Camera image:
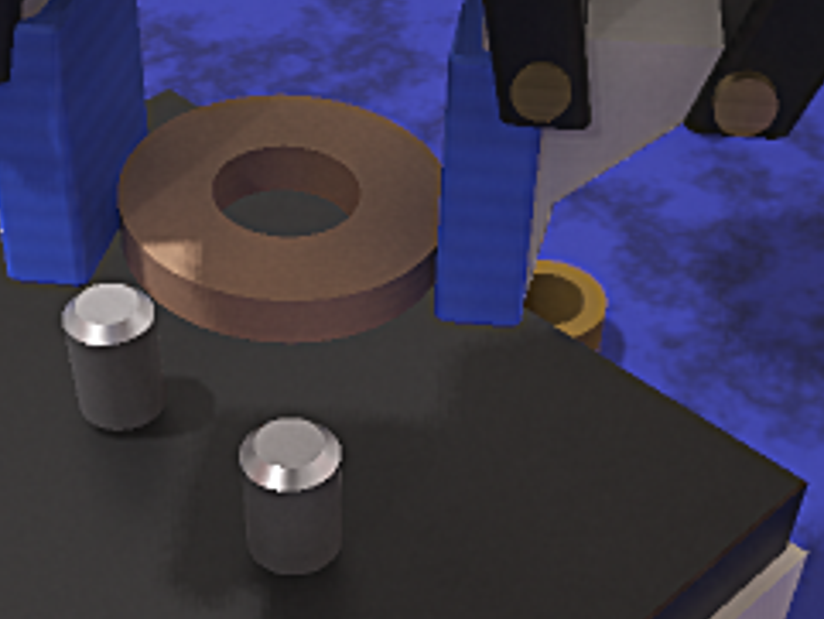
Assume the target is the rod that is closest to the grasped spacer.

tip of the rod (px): (289, 442)
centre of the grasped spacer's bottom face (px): (285, 234)
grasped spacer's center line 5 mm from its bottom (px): (286, 191)
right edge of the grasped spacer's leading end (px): (446, 234)
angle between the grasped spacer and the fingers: 9°
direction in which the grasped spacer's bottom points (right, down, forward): [-0.04, 0.65, 0.76]
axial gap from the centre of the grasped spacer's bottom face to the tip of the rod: 29 mm
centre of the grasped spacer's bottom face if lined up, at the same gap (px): (277, 227)
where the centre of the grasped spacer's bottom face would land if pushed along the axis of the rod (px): (296, 449)
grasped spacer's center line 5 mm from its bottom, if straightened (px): (282, 190)
